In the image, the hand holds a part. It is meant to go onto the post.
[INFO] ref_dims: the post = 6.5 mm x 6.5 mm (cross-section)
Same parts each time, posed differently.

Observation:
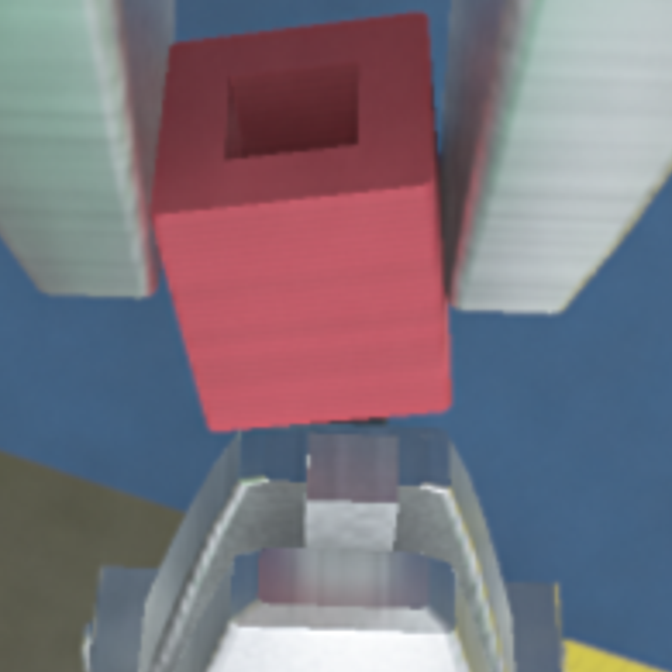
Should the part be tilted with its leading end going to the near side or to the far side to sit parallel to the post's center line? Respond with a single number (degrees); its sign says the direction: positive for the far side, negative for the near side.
-0.8

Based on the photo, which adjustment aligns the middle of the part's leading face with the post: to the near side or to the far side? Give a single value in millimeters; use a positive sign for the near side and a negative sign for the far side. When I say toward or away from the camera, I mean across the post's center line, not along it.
-0.3

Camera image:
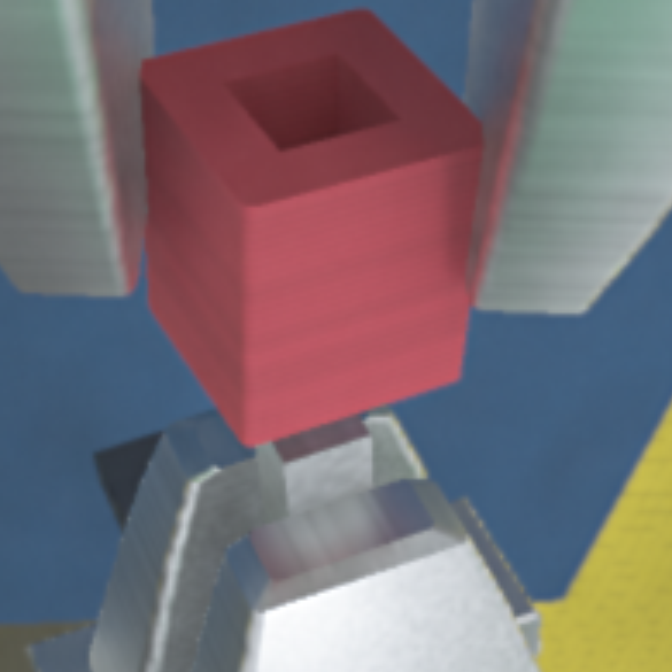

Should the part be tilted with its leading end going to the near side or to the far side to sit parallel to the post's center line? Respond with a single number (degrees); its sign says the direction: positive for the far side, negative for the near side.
1.9

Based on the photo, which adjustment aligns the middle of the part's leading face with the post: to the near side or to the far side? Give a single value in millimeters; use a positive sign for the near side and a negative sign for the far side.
-1.5

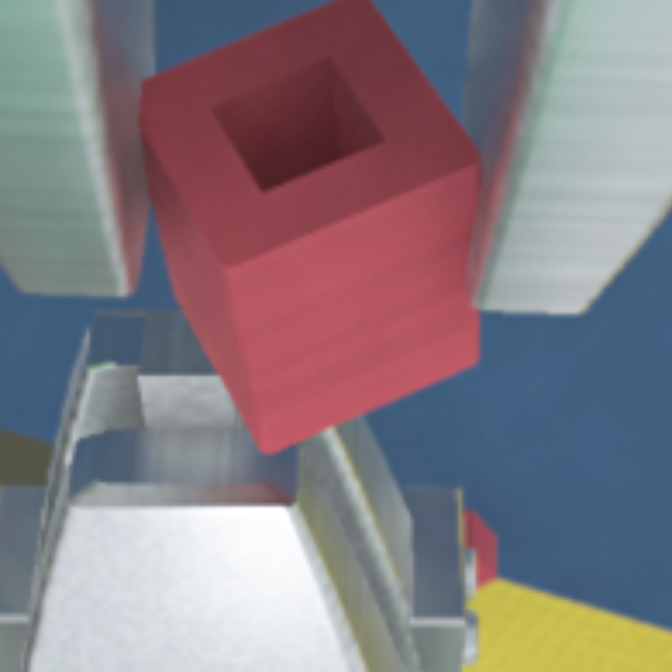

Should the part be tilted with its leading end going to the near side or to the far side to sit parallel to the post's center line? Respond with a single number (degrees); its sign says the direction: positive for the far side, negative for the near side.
-6.9

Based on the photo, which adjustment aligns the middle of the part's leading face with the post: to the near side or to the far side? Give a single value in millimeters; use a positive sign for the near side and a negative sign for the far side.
-6.0

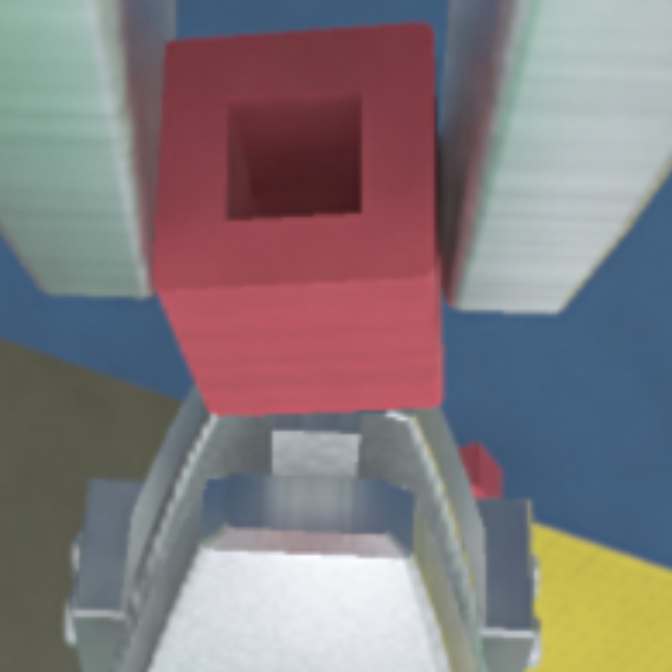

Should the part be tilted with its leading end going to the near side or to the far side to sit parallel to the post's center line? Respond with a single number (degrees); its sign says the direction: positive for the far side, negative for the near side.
-16.5

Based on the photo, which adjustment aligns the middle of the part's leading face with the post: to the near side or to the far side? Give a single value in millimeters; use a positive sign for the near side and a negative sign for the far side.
-4.3

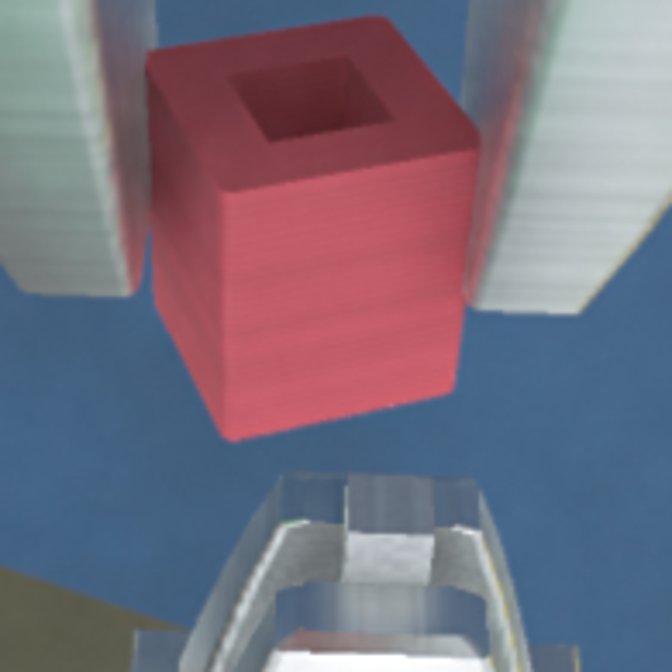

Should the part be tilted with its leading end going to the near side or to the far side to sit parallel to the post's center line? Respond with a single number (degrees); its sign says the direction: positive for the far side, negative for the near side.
0.0

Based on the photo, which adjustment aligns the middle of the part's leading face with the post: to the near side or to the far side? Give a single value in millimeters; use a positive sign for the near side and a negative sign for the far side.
-5.1

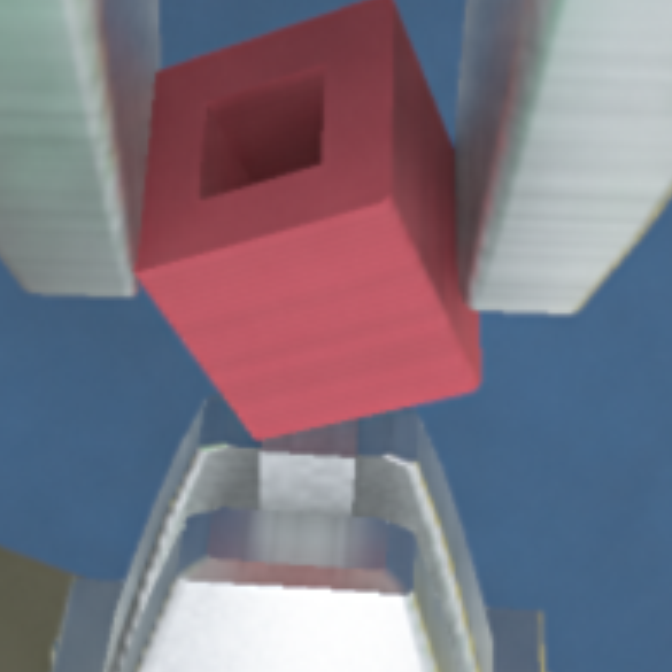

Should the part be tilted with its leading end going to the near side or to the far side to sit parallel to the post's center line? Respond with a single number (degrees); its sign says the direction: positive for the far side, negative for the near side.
-14.9

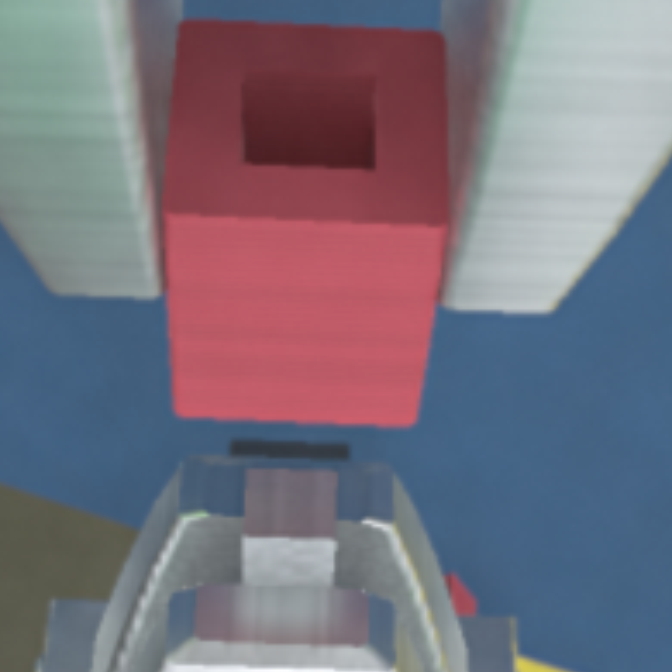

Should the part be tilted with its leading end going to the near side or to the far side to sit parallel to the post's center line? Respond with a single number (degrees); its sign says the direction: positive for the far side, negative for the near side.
-6.4

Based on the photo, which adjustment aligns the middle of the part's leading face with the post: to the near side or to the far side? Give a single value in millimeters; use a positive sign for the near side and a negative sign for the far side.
3.8

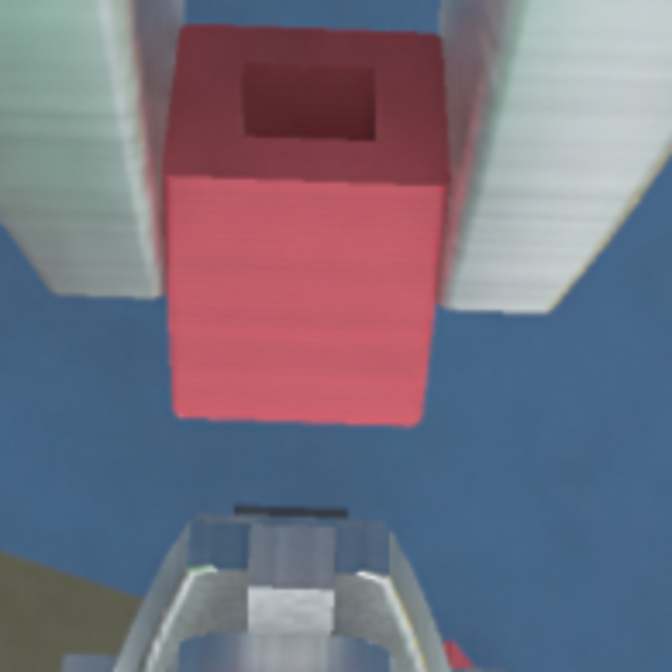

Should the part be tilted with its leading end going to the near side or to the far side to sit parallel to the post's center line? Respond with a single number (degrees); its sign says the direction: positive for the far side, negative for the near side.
0.0

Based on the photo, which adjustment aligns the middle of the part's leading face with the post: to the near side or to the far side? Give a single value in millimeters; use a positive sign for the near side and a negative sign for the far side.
0.0
